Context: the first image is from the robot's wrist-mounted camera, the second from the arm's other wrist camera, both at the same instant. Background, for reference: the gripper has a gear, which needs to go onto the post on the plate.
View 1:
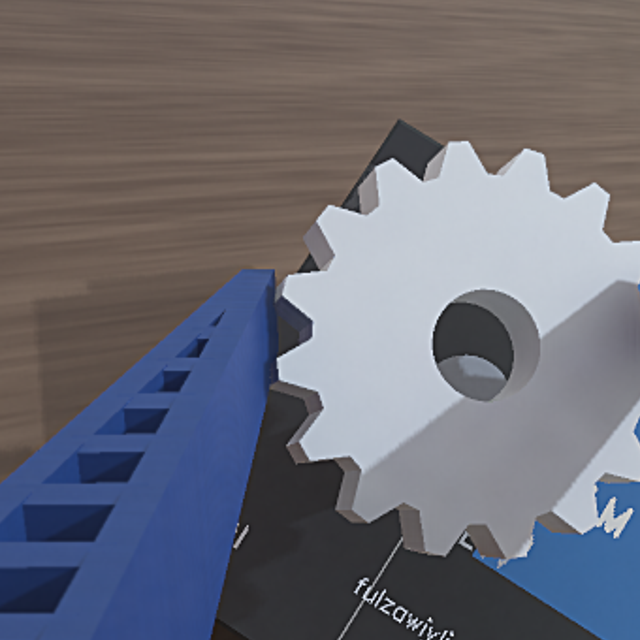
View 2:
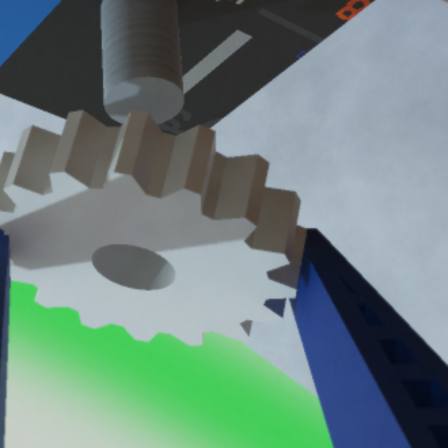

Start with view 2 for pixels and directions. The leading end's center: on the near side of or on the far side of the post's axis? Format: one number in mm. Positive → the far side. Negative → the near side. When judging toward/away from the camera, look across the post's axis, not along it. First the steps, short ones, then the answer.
Leading end at (148, 209), post at (144, 102)
Gap along the axis ≈ 17.9 mm
Pushed straight on, it lands at (143, 120)
Its miss has a component of 17.3 px to the far side
Scale that way ≈ 3.66 px/mm
Offset = 17.3 / 3.66 = 4.7 mm
Final answer: 4.7
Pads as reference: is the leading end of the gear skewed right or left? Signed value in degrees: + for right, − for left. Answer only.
15
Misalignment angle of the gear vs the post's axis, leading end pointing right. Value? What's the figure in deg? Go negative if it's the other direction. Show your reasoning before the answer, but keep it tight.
Leading end at (148, 209)
10 mm back along its center line: (134, 262)
If it were straight, that would be at (151, 264)
The difference has a component of 16.3 px left
At about 6.41 px/mm, that's 16.3 / 6.41 = 2.5 mm
Its rear end leans asin(2.5 / 10) = 14° that way, so its leading end points right
Final answer: 14
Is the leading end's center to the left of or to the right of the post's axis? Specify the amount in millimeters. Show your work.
Leading end at (148, 209), post at (144, 102)
Gap along the axis ≈ 17.9 mm
Pushed straight on, it lands at (143, 120)
Its miss has a component of 1.7 px left
Scale that way ≈ 6.02 px/mm
Offset = 1.7 / 6.02 = 0.3 mm
Final answer: left, 0.3 mm
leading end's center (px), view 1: (463, 354)
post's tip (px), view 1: (464, 402)
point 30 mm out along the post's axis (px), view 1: (465, 383)
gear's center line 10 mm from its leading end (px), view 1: (484, 346)
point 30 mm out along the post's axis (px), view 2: (152, 260)
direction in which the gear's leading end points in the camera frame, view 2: [0.26, -0.85, 0.46]
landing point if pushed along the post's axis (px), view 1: (462, 368)
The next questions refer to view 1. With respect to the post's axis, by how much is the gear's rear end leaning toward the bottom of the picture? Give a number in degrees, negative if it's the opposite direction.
0
